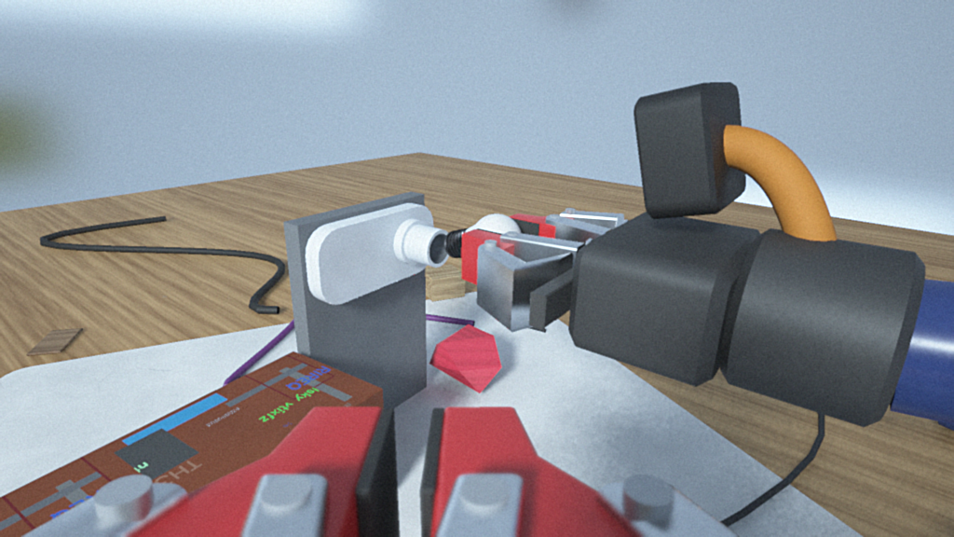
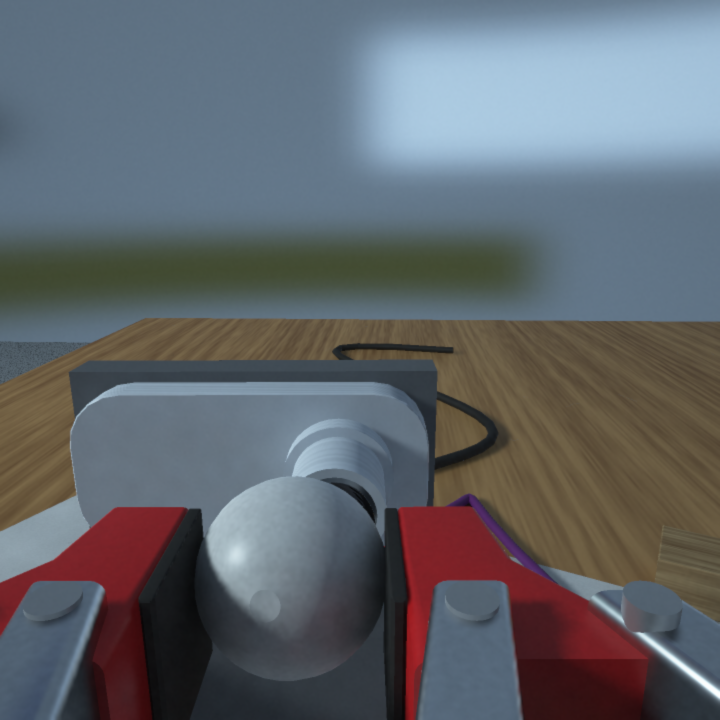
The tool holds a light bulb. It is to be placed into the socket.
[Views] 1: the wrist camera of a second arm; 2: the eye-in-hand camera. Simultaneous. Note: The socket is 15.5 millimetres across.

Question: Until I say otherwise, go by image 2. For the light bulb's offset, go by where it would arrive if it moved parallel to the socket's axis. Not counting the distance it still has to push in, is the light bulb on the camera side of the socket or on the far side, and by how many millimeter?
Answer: On the camera side, 3.9 mm.
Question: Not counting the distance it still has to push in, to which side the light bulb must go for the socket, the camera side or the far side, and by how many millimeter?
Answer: To the far side, 3.9 mm.
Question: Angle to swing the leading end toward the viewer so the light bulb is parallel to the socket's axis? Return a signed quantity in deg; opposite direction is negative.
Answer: 18
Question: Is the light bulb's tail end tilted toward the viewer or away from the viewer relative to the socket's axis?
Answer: toward
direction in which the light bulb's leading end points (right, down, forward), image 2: [0.14, 0.06, 0.99]
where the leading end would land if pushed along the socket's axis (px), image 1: [440, 240]
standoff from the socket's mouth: 8.9 mm
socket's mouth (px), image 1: [439, 248]
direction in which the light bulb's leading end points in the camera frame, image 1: [-0.69, 0.04, 0.73]
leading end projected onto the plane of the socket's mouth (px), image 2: [337, 497]
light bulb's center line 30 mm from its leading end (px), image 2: [290, 576]
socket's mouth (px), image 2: [335, 516]
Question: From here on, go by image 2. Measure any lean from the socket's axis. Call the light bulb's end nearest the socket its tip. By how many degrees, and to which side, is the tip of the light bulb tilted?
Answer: 9° to the right
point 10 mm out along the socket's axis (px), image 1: [455, 252]
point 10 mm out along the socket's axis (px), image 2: [332, 546]
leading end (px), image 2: [335, 522]
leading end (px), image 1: [454, 244]
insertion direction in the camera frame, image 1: [-0.80, -0.23, 0.55]
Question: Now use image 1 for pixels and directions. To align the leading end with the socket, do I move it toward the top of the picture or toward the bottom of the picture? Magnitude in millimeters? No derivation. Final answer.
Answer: down, 3.8 mm
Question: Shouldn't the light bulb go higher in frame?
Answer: No
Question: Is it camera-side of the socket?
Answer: Yes.
